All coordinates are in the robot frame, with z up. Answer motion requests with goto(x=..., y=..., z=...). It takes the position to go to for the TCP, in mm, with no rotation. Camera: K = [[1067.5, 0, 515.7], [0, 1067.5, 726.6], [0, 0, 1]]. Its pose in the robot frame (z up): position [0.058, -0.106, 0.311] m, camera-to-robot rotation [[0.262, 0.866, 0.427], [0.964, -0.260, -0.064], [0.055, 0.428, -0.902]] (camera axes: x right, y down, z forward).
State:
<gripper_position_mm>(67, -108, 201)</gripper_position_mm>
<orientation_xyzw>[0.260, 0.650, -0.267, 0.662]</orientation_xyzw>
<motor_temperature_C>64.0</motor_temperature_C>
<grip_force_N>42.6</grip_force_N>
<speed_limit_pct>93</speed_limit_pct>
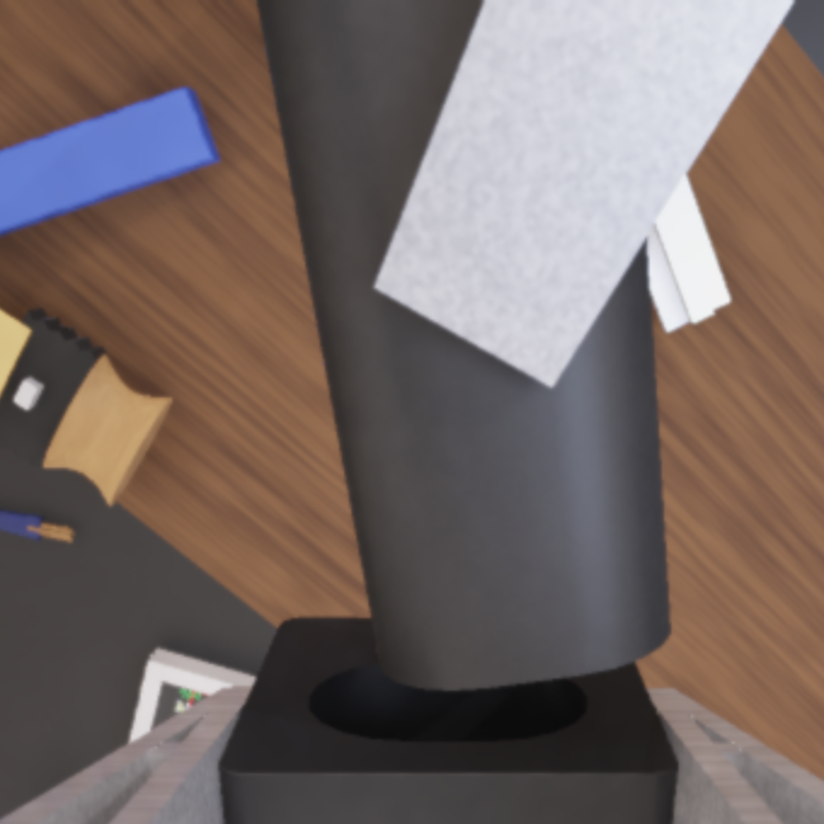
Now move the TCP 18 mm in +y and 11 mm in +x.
goto(x=78, y=-90, z=201)
